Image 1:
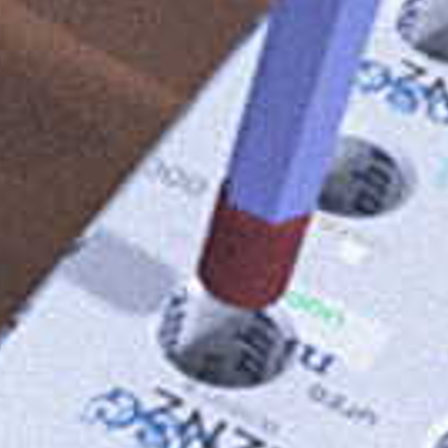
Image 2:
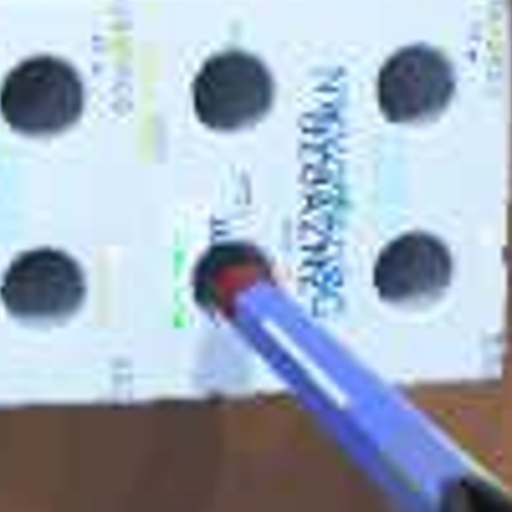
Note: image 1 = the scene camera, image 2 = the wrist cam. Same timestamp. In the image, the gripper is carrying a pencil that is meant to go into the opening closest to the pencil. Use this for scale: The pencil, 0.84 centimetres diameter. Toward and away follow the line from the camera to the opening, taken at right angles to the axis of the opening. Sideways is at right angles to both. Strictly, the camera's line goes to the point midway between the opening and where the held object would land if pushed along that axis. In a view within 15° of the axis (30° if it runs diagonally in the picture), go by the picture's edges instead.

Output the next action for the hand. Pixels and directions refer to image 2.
It's lined up and straight, so slide it straight in.
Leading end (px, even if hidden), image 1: (239, 283)
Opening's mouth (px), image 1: (223, 333)
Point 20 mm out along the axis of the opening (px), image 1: (270, 179)
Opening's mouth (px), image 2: (233, 284)
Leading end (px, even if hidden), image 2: (243, 293)
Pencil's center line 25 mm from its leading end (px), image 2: (283, 333)
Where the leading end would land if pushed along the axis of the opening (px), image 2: (233, 283)
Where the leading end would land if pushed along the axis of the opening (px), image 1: (224, 333)
